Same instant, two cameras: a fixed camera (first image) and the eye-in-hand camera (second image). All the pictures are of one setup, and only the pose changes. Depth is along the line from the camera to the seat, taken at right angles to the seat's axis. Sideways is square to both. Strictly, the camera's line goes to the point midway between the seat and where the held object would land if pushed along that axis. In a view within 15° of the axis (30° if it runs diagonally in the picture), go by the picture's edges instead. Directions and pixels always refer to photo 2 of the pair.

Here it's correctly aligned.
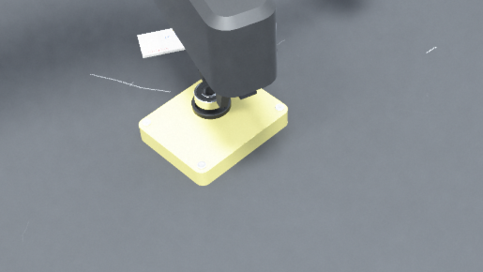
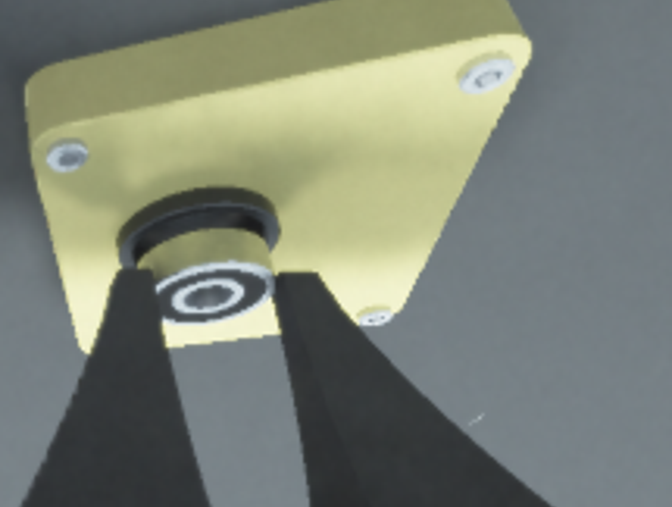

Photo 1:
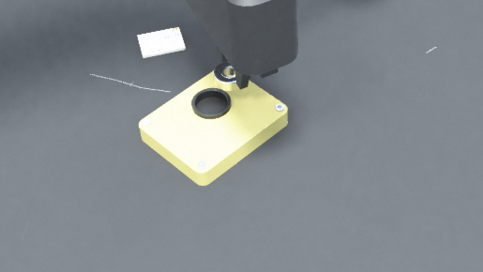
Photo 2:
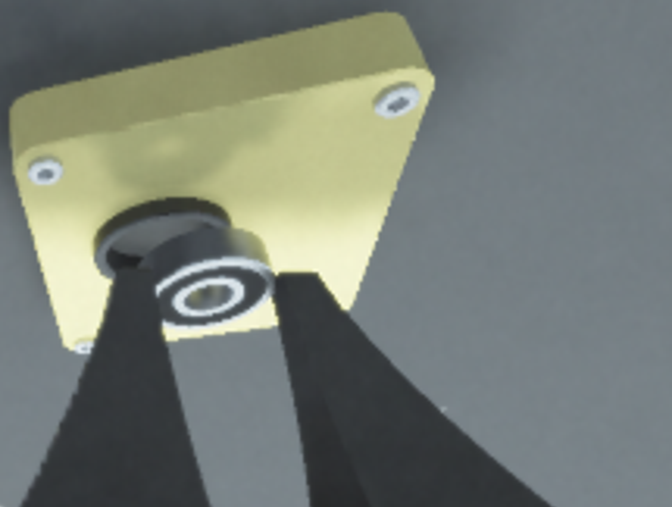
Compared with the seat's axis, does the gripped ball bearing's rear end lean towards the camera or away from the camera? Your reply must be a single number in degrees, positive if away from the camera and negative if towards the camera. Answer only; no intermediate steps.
-2

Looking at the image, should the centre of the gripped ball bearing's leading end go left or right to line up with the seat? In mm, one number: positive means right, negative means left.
-5.7

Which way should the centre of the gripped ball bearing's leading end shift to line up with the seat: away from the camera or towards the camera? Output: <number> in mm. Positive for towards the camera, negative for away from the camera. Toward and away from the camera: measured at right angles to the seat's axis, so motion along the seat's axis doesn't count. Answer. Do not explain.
-13.8
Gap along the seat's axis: 12.6 mm

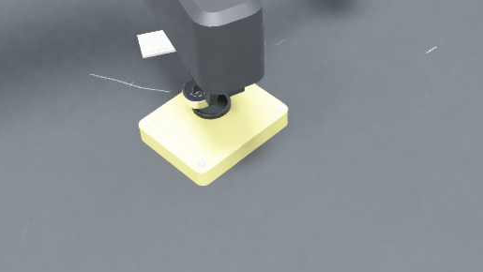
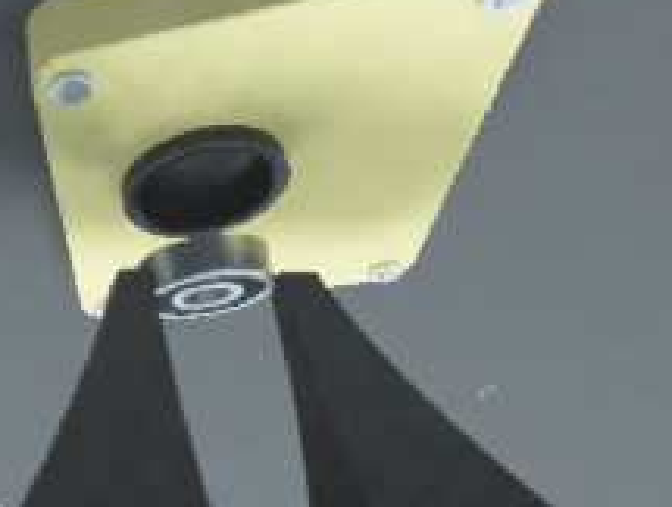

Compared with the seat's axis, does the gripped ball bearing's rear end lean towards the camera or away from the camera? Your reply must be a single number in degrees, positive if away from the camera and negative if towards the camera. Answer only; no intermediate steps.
9

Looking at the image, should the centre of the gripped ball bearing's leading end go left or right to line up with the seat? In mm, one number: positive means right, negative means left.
3.0

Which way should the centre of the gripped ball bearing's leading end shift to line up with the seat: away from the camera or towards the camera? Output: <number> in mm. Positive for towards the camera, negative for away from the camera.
6.6
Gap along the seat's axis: 8.5 mm

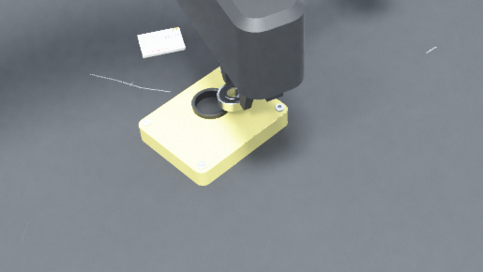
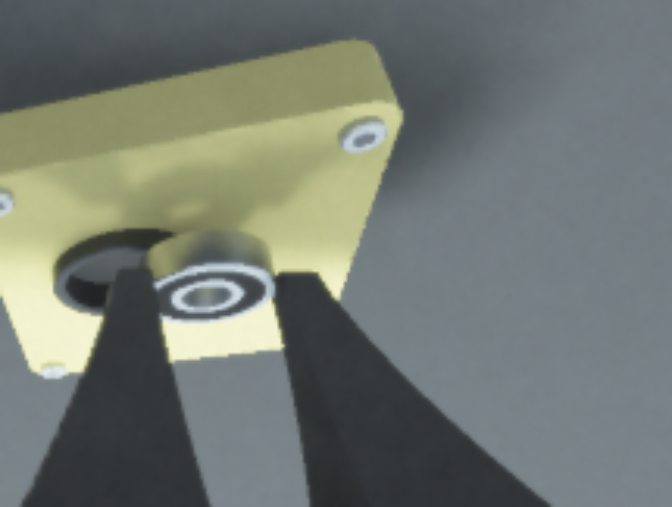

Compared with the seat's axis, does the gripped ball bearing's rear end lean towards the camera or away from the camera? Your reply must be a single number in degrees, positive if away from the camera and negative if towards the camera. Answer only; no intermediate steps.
1

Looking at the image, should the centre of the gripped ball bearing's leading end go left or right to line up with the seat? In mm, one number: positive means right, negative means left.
-13.6

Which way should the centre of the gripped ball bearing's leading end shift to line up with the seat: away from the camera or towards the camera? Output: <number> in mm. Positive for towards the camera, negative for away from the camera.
-8.3
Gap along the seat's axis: 3.2 mm

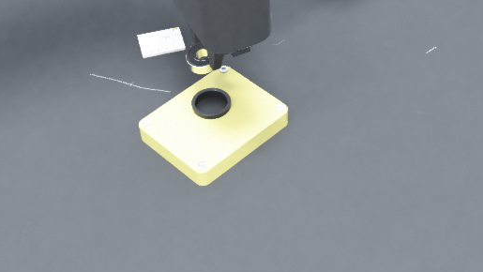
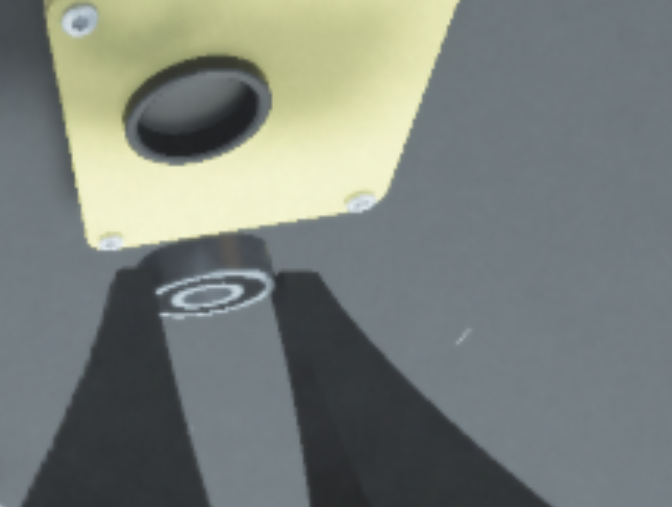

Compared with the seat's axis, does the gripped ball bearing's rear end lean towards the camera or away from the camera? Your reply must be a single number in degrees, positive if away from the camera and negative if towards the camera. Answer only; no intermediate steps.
9

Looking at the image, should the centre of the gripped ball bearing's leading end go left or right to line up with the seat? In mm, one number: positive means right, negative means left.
4.6

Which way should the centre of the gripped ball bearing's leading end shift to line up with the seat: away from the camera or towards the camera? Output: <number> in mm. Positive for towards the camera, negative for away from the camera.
-2.3
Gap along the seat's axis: 31.5 mm
